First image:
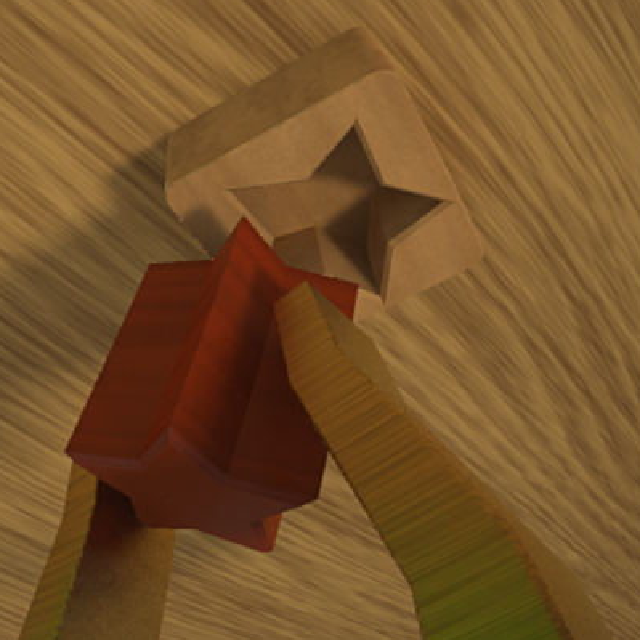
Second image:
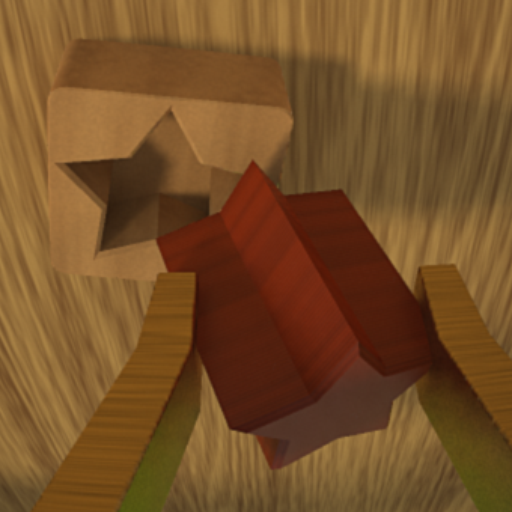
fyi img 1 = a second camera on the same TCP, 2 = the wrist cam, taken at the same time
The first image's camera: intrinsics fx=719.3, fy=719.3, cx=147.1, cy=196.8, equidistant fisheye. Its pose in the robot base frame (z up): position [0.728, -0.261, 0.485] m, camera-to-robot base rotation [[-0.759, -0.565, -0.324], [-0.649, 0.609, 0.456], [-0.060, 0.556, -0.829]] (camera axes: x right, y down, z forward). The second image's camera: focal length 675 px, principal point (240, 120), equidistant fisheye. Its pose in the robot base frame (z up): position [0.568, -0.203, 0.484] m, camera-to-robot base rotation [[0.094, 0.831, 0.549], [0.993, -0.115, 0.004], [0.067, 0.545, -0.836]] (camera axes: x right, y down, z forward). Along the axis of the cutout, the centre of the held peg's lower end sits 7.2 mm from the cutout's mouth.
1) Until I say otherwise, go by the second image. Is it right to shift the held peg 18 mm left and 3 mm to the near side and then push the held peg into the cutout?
No. Tilt the held peg's rear end 16° left and 5° to the near side, pivoting on its leading end. Twist it 10° clockwise, as seen from its rear end. Then make that move, and slide it straight in.

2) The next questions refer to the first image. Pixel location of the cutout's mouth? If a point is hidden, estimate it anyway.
(335, 228)

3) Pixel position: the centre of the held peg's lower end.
(254, 292)

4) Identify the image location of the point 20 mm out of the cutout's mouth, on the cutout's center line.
(353, 300)

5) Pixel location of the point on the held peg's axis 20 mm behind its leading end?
(228, 378)

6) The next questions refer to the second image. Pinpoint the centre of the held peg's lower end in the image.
(249, 231)

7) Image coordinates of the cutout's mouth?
(161, 200)

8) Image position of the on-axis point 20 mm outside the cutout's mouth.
(159, 269)

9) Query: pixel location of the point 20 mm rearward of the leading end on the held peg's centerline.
(288, 306)

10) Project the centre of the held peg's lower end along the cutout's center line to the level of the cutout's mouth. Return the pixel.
(247, 208)

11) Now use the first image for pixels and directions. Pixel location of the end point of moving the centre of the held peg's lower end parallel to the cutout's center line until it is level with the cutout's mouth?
(252, 268)

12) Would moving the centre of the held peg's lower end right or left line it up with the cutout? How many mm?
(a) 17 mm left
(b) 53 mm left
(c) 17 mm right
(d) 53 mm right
c

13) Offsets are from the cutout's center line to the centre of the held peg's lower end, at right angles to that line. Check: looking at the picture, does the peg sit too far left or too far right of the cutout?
Too far left
